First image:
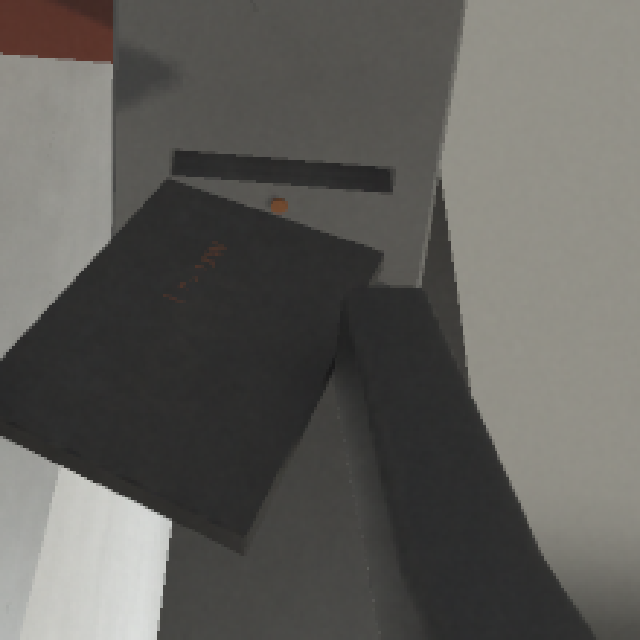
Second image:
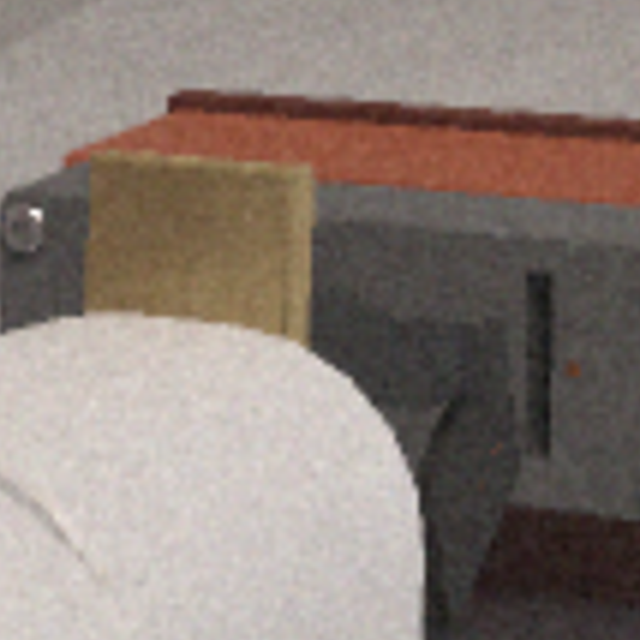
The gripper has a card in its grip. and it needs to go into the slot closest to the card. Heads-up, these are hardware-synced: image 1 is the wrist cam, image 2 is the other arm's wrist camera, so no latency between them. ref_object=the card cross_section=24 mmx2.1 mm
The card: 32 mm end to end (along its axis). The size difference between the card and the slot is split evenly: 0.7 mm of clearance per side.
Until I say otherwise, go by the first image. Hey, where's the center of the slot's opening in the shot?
[282, 171]
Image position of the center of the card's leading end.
[271, 220]
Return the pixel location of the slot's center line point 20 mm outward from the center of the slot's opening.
[277, 299]
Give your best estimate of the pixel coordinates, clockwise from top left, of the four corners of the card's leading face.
[168, 177], [385, 251], [382, 268], [167, 193]
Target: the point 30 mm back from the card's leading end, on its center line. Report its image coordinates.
[110, 452]
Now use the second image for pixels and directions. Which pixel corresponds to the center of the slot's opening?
[538, 366]
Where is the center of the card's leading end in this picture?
[505, 393]
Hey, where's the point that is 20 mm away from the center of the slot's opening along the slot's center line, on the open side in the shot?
[494, 406]
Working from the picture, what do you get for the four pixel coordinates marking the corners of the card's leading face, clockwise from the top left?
[488, 315], [504, 317], [521, 468], [505, 466]
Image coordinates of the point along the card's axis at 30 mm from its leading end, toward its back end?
[438, 544]
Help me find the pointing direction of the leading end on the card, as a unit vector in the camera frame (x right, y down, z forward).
[0.40, -0.51, 0.77]
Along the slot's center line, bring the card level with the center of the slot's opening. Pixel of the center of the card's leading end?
[528, 372]
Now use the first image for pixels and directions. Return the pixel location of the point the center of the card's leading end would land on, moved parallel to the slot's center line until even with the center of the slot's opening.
[274, 160]
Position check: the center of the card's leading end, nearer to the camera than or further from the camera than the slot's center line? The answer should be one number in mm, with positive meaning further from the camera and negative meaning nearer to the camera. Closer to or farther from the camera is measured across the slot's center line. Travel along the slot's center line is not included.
-1
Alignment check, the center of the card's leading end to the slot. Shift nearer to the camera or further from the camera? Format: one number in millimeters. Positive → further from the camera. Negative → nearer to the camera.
1
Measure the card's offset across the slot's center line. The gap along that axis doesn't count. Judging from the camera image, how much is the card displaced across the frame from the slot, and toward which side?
1 mm toward the left
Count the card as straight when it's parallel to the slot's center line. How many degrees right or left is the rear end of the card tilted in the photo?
21.6° left.
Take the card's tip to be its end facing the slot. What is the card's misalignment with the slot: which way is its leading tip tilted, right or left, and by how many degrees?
Right, 21.6 degrees
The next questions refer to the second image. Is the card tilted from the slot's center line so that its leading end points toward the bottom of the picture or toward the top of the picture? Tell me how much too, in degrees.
Up, 21.6°
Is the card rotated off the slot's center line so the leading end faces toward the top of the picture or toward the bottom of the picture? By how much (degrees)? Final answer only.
Up, 21.6°
